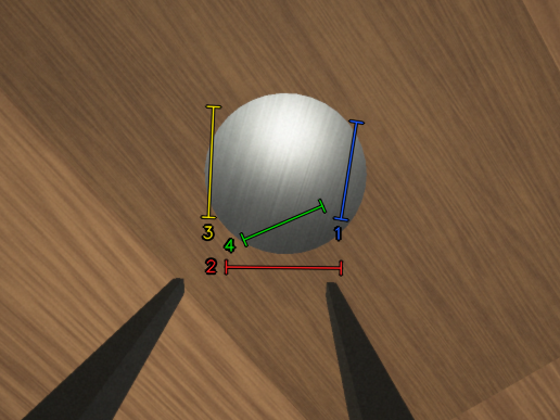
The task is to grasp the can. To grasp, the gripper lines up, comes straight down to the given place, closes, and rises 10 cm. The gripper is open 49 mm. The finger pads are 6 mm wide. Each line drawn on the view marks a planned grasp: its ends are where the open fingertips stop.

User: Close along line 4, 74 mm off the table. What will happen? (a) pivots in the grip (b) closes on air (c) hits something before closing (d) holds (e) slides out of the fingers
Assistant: c
